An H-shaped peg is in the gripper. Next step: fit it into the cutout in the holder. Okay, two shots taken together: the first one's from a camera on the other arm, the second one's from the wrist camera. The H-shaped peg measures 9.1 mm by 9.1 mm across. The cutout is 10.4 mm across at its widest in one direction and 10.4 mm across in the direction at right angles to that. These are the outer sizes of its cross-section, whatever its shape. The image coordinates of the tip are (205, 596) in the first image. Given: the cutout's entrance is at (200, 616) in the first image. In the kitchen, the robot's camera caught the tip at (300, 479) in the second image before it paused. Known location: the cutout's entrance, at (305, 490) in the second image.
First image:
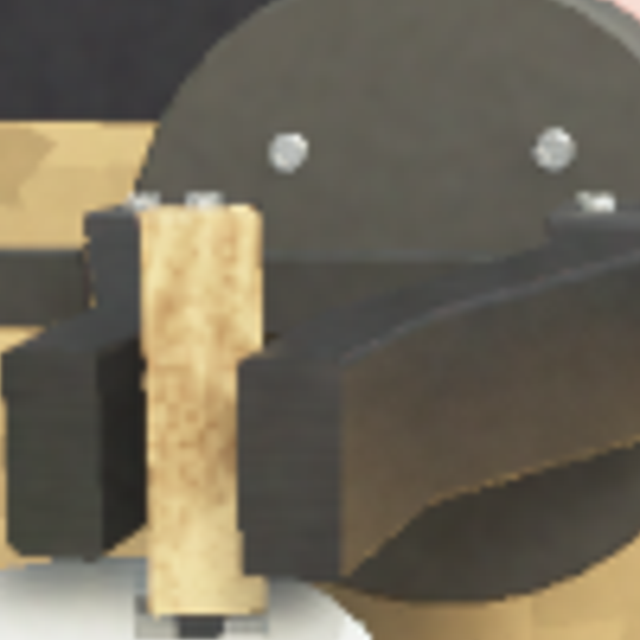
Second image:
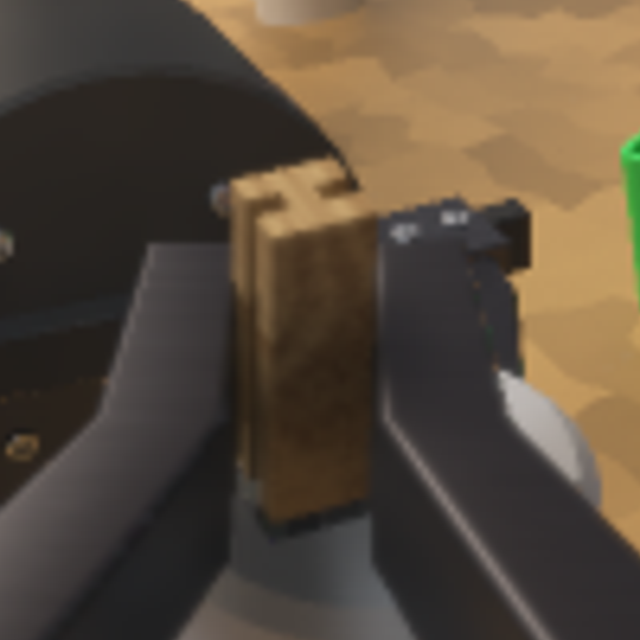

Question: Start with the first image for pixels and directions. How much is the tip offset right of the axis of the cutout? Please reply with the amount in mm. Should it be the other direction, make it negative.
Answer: 0.5

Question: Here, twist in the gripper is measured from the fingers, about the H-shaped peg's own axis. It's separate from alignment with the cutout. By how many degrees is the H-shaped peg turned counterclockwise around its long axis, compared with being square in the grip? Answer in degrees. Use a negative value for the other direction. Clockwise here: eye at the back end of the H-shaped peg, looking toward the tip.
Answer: 23
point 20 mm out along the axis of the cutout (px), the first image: (196, 379)
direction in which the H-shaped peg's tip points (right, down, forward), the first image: [0.06, 0.99, 0.15]
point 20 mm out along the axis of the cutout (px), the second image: (307, 322)
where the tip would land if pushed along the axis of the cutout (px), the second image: (300, 492)
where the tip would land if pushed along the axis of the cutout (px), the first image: (206, 616)
